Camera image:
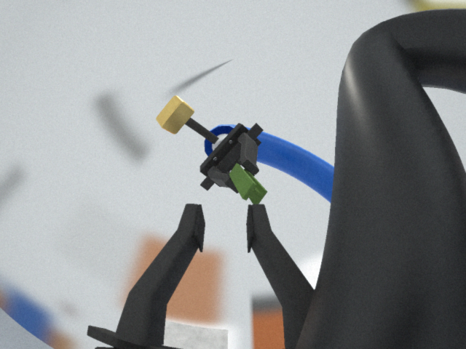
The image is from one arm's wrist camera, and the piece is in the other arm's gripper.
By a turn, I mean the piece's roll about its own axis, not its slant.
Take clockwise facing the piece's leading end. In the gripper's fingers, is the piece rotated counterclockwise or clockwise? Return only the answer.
Counterclockwise

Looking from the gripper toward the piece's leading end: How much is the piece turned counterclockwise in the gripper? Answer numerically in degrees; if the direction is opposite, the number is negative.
-8

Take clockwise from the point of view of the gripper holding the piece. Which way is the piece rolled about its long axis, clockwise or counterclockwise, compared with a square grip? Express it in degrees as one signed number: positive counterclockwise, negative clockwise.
-8

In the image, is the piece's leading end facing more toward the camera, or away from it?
Toward
